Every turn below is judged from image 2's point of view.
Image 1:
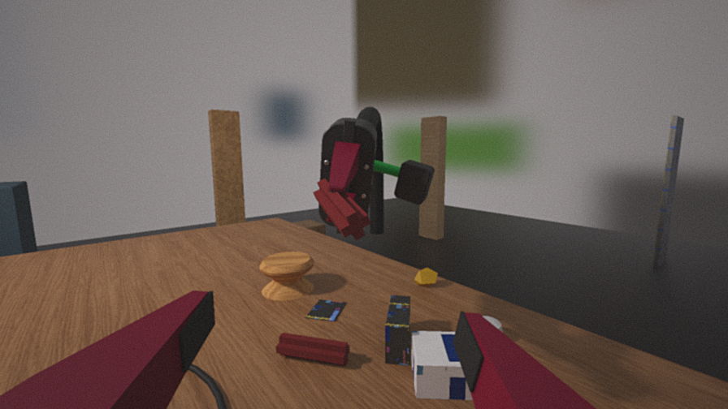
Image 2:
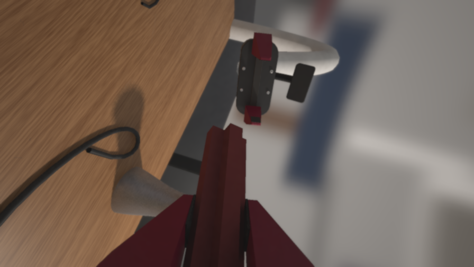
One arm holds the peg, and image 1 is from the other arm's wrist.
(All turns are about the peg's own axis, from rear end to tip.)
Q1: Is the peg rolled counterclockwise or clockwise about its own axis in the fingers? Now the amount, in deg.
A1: clockwise, 25.7 deg
